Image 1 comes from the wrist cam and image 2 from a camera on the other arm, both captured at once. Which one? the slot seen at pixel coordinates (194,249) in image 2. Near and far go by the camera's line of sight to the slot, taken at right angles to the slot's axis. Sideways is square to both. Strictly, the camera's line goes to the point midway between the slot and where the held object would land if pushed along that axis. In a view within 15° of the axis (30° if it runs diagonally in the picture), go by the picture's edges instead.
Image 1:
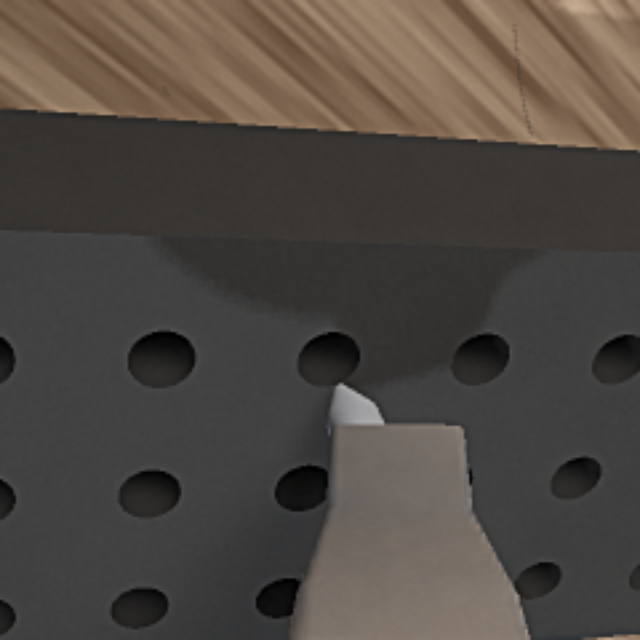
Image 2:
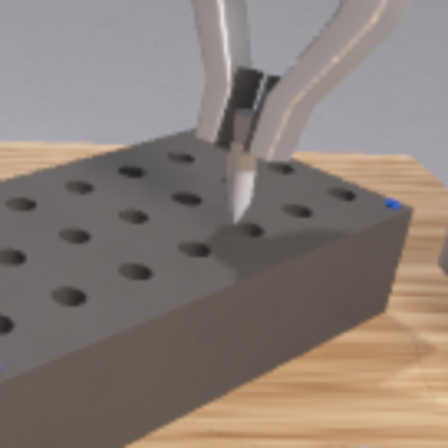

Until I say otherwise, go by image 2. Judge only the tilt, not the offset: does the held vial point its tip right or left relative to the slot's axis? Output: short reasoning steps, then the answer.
Tip at [234, 220]
30 mm back along its center line: [246, 136]
If it were straight, that would be at [250, 137]
The difference has a component of 3.8 px left
At about 3.19 px/mm, that's 3.8 / 3.19 = 1.2 mm
Its tail end leans asin(1.2 / 30) = 2° that way, so its tip points right
So: Right

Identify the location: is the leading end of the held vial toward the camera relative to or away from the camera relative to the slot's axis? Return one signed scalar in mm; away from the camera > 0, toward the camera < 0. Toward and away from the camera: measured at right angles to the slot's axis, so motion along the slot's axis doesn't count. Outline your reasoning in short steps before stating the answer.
Image 2: tip at [234, 220], slot at [194, 249]
Image 1: tip at [340, 389], slot at [480, 360]
Let g be the gap along the axis, d the offset away from image 2's camera, and s the offset to the right in image 2
s ≈ 10.8 mm
In image 2 it looks 12.0 mm out along the axis: 0.89 g + 0.45 d - 0.01 s = 12.0
In image 1 it looks -22.1 mm across the axis (right is positive): -1.0 d + 0.08 s = -22.1
Solving: g = 2.0 mm, d = 23.0 mm
So: 23.0

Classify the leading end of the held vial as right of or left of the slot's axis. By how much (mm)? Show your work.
Tip at [234, 220], slot at [194, 249]
Gap along the axis ≈ 1.9 mm
Pushed straight in, it lands at [233, 225]
Its miss has a component of 33.8 px right
Scale that way ≈ 3.13 px/mm
Offset = 33.8 / 3.13 = 10.8 mm
So: Right, 10.8 mm

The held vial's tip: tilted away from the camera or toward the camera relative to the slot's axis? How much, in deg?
0°

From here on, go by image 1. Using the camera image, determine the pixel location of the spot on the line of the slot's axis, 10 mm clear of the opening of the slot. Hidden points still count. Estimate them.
[501, 393]

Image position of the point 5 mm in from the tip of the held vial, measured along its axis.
[348, 408]

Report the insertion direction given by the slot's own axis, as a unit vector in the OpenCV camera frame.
[-0.26, -0.61, 0.75]

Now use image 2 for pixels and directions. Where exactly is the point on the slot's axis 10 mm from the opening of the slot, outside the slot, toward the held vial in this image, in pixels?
[199, 221]

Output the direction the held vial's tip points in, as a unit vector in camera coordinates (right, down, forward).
[-0.02, 0.92, 0.40]

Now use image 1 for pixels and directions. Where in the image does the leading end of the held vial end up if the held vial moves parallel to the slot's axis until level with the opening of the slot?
[337, 383]
